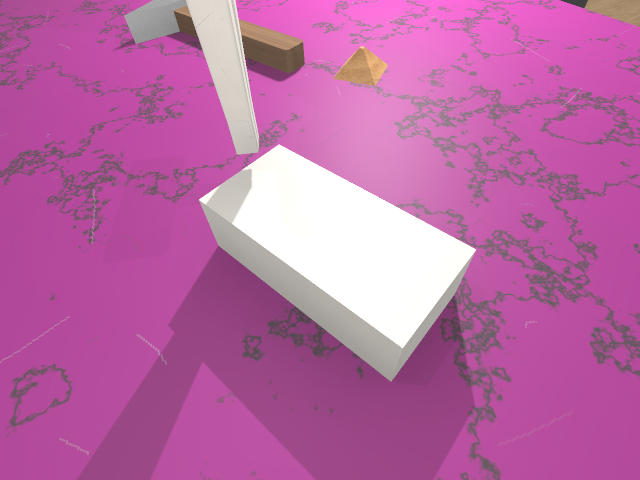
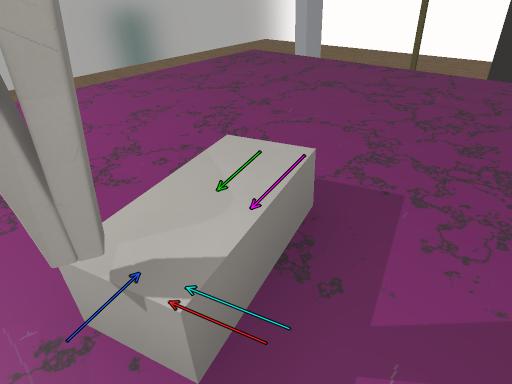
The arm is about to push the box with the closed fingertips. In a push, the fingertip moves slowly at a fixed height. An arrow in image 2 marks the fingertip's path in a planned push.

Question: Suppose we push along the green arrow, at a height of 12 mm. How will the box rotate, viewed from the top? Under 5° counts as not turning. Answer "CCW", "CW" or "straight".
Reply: CCW
